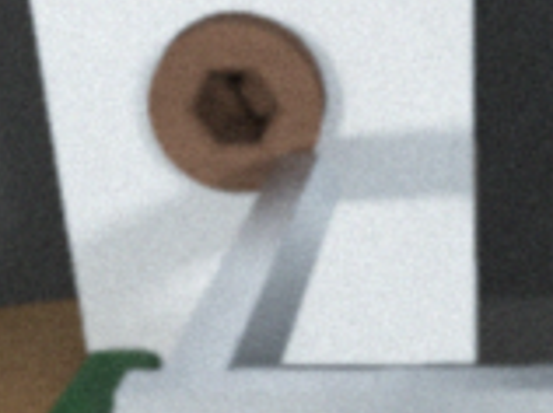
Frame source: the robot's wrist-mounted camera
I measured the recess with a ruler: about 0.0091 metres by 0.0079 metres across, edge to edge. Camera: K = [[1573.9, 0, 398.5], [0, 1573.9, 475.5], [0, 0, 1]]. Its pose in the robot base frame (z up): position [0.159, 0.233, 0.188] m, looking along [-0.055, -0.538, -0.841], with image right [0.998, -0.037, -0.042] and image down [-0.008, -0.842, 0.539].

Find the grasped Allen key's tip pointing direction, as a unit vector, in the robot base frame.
[0.00, -0.16, -0.99]

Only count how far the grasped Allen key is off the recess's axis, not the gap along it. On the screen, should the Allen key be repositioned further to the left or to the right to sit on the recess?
It should be repositioned further to the left.

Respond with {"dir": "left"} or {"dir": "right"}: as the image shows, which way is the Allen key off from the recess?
{"dir": "right"}

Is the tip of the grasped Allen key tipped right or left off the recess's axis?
Right

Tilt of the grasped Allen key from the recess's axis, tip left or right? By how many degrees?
Right, 3 degrees

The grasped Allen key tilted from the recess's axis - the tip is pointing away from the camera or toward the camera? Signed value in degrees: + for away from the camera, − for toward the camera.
8

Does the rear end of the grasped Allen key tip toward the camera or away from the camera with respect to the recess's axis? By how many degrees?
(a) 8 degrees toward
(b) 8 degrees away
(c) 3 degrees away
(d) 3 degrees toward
a

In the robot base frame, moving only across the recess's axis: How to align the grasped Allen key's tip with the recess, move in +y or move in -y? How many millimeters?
+y, 8 mm

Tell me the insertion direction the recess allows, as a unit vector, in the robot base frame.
[0.00, 0.00, -1.00]

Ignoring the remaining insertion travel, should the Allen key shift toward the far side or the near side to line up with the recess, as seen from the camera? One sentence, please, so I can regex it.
It should shift toward the near side.

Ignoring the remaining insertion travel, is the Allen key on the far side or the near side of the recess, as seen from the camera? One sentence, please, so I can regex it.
It is on the far side.
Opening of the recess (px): [234, 111]
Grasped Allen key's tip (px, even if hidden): [302, 187]
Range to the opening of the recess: 16.9 cm
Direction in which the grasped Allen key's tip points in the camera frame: [0.05, -0.40, 0.92]
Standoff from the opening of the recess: 2 mm
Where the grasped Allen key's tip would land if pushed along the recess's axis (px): [304, 180]
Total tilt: 9 degrees
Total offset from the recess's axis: 10 mm
